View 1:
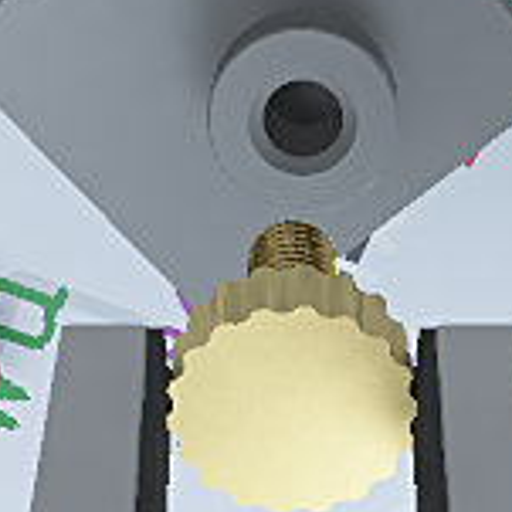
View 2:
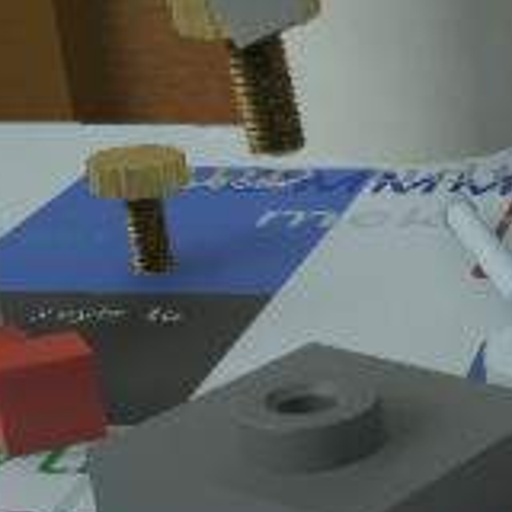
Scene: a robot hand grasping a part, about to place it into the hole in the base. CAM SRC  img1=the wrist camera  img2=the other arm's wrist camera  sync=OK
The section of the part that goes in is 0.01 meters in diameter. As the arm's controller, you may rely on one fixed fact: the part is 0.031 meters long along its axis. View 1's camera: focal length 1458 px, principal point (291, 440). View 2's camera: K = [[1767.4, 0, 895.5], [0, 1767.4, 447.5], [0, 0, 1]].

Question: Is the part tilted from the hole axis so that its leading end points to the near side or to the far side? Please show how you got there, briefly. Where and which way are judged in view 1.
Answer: If it were straight, the part would be seen about 24° from end-on
It's seen about 29° from end-on
Its rear end leans 29 - 24 = 5° to the far side, so its leading end points to the near side
Final answer: Near side
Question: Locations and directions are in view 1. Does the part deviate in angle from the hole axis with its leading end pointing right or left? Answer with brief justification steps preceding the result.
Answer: Leading end at (292, 257)
30 mm back along its center line: (292, 410)
If it were straight, that would be at (282, 387)
The difference has a component of 11.5 px right
At about 10.56 px/mm, that's 11.5 / 10.56 = 1.1 mm
Its rear end leans asin(1.1 / 30) = 2° that way, so its leading end points left
Final answer: Left
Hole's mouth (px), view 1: (302, 123)
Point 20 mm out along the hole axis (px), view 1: (298, 174)
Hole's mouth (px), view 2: (306, 397)
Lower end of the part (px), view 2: (278, 148)
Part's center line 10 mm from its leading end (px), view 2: (265, 93)
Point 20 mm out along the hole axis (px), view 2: (293, 297)
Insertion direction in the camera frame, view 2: [-0.02, 0.90, 0.43]
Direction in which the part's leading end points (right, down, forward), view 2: [0.05, 0.87, 0.49]
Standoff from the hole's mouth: 47.8 mm
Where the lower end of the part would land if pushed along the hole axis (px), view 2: (311, 397)
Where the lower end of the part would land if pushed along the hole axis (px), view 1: (302, 118)
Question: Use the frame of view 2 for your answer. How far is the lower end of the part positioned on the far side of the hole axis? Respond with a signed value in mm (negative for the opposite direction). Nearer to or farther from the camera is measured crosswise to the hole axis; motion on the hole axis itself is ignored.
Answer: 0.0
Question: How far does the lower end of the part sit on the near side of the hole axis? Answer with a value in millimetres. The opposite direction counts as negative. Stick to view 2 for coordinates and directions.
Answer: 0.0
